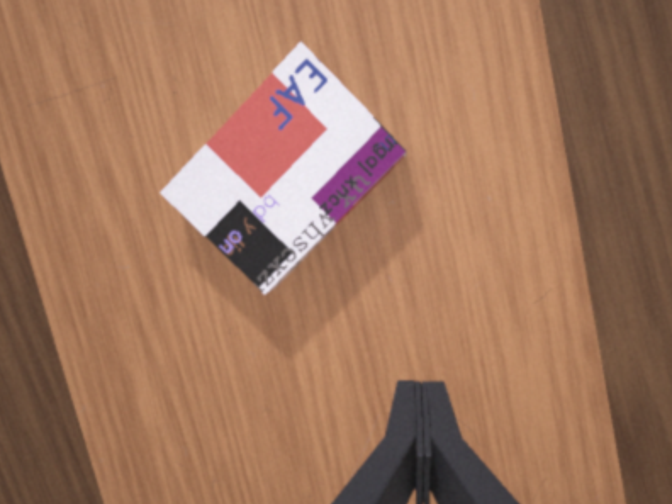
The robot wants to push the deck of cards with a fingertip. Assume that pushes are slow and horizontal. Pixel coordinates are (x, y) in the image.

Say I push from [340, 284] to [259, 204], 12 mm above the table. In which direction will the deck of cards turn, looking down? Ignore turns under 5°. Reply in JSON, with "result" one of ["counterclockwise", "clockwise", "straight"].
{"result": "clockwise"}
